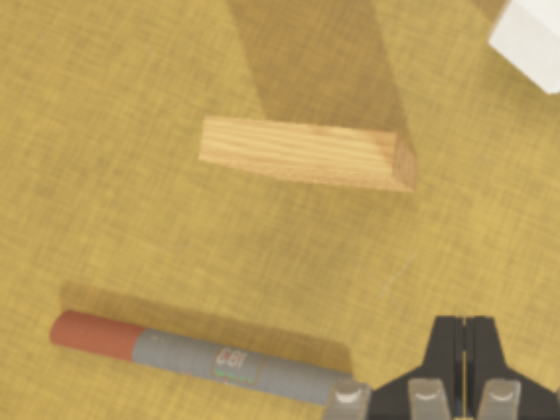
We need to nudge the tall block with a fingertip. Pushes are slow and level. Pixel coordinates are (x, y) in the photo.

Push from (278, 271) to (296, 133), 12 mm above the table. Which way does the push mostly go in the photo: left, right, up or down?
up

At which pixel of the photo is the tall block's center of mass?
(330, 161)

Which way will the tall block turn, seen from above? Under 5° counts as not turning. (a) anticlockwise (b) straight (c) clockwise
c
